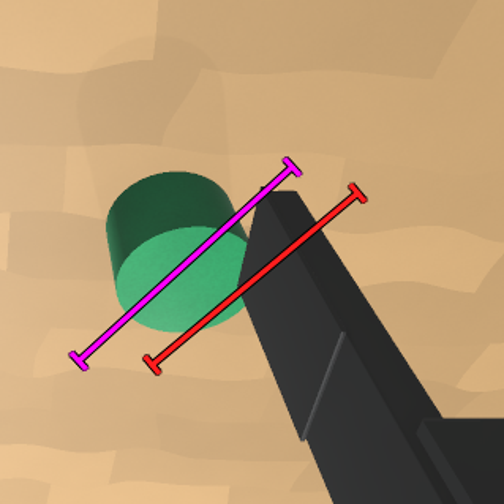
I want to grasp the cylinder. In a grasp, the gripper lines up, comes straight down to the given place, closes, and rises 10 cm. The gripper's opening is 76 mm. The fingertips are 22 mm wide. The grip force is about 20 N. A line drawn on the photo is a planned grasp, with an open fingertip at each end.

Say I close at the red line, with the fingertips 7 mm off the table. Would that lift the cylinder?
No
